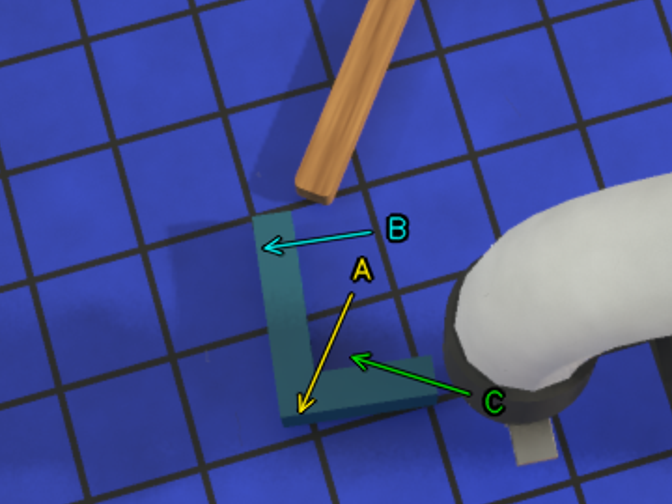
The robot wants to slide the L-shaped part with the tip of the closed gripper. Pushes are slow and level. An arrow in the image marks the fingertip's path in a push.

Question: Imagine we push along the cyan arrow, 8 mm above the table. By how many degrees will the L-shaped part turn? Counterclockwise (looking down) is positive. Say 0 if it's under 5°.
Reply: 19
